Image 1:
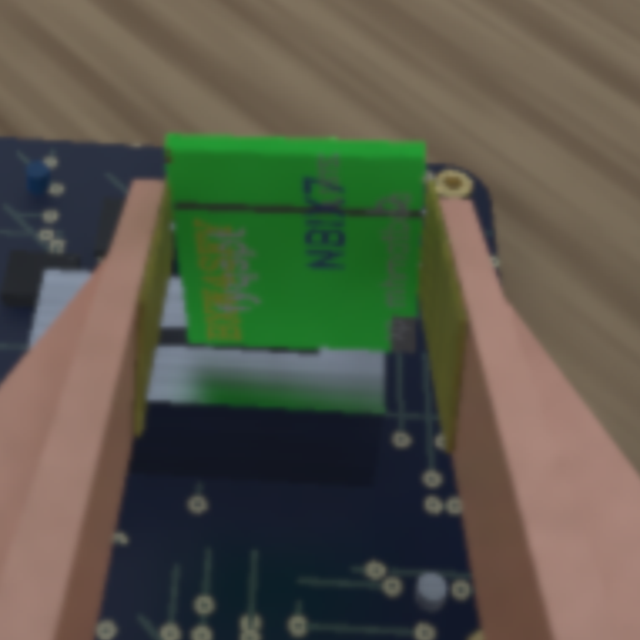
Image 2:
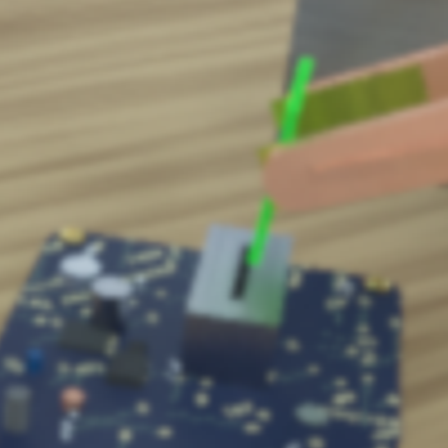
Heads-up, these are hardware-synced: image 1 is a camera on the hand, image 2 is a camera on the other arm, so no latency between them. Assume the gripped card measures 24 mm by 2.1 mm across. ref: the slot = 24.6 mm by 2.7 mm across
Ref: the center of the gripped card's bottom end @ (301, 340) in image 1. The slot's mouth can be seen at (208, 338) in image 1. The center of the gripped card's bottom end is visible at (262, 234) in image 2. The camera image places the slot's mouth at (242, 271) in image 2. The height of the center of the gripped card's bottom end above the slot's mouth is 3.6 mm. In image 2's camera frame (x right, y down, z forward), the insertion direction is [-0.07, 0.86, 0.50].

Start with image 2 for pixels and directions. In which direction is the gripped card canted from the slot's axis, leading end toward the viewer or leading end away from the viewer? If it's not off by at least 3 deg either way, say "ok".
away

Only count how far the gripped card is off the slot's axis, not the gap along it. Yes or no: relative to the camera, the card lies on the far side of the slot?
Yes

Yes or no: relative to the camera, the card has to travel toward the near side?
Yes

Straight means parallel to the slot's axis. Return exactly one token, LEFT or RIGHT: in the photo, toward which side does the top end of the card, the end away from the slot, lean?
RIGHT

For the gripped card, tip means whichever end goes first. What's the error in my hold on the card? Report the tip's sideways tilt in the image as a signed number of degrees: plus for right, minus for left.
-5°

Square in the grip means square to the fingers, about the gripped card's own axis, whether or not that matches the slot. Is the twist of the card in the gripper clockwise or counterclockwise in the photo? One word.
clockwise
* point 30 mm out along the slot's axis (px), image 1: (215, 144)
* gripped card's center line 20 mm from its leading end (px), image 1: (297, 225)
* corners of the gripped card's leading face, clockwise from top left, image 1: (191, 327), (414, 336), (414, 353), (189, 344)
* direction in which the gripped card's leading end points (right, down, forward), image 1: [0.02, 0.74, 0.67]
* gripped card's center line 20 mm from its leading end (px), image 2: (285, 142)
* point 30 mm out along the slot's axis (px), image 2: (265, 122)
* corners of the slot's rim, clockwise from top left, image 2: (241, 243), (255, 245), (243, 302), (228, 299)
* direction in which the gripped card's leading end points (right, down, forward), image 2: [-0.14, 0.81, 0.58]
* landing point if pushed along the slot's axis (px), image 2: (259, 251)
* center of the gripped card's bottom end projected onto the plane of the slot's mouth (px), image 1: (299, 361)
